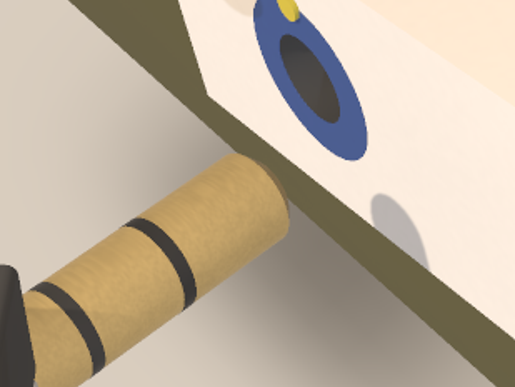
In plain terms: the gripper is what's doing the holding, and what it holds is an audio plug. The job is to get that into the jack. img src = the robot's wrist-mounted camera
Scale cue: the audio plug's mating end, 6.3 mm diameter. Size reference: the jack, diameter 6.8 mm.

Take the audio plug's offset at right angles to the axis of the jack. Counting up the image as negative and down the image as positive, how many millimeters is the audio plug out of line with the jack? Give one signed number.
+4.4 mm
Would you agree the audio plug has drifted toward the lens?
Yes
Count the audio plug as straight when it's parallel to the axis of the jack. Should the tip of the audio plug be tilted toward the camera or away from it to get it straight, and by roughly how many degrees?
Toward the camera, 12°
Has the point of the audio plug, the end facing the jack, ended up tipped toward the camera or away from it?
Away from it
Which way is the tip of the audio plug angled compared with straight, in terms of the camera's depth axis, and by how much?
Away from the camera, 12°
